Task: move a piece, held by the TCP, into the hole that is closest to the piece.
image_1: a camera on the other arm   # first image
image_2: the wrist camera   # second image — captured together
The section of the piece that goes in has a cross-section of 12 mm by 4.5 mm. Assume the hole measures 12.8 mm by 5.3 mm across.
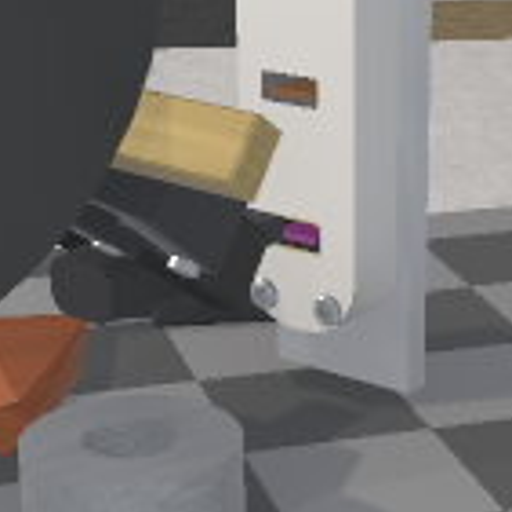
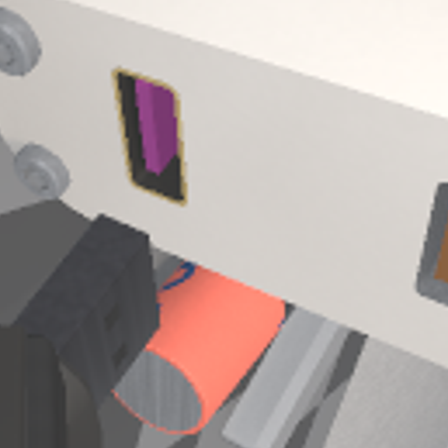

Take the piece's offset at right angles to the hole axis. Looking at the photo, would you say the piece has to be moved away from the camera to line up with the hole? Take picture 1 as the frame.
Yes
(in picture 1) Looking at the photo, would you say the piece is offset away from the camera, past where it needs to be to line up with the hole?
No
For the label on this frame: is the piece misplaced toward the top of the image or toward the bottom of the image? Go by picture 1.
Top
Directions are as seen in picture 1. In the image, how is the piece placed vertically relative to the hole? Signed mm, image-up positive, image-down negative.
+4.0 mm
